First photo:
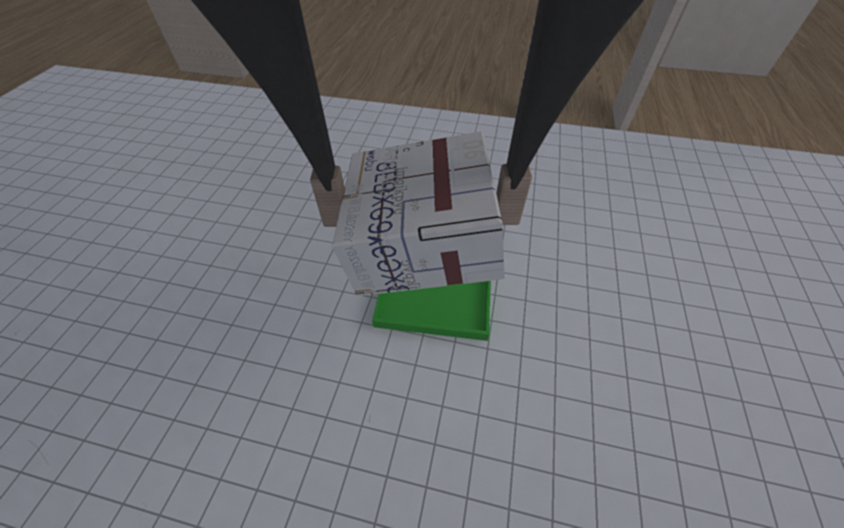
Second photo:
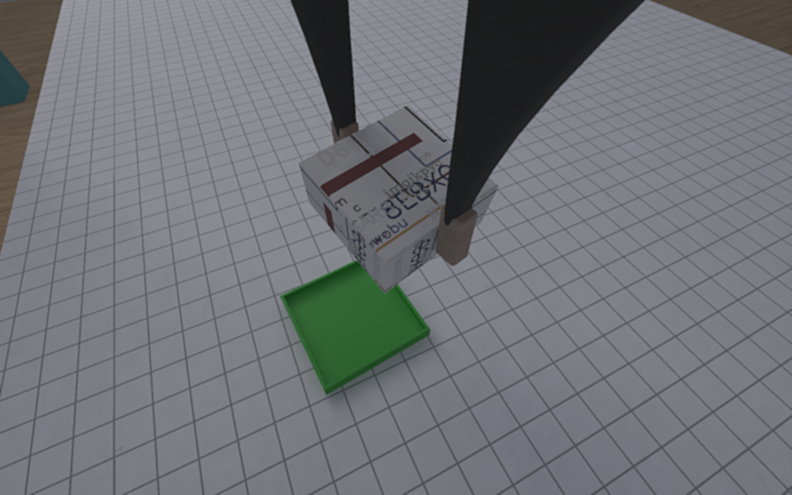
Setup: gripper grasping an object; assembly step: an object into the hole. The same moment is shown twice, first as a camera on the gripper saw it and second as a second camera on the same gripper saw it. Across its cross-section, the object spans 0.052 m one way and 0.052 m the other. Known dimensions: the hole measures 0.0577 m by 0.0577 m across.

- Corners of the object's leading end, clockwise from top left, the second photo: [312, 204], [402, 151], [477, 223], [384, 291]
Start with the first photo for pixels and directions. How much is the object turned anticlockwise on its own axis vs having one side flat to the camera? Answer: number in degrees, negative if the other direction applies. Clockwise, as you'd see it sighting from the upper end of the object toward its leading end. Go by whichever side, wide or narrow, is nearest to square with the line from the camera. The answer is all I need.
-9
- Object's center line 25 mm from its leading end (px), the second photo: [398, 176]
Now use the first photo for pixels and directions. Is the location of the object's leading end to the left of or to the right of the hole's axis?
Left
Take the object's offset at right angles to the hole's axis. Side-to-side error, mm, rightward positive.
-4 mm
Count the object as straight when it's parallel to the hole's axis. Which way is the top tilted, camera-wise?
Away from the camera.
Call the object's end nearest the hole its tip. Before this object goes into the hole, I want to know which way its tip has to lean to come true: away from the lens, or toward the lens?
Away from the lens
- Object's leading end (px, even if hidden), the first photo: [428, 237]
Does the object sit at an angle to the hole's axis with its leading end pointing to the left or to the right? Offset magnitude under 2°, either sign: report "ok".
Right
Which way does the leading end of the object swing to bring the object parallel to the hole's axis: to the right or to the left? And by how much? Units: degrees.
Left, 10°
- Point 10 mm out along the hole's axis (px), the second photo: [350, 302]
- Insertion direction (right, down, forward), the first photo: [0.01, 0.62, 0.79]
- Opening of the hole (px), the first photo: [436, 279]
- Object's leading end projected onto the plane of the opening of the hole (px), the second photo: [395, 292]
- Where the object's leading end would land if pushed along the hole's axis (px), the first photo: [427, 320]
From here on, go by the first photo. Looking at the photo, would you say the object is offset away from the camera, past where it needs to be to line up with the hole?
No
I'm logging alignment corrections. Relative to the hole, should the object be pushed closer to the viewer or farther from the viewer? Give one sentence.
It should be pushed farther from the viewer.
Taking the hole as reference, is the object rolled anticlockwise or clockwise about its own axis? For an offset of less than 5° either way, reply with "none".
Anticlockwise
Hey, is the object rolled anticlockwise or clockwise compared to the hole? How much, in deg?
Anticlockwise, 8°
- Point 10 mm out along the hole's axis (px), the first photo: [436, 269]
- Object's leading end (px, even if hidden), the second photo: [394, 213]
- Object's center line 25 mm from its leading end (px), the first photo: [415, 185]
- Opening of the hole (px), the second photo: [352, 311]
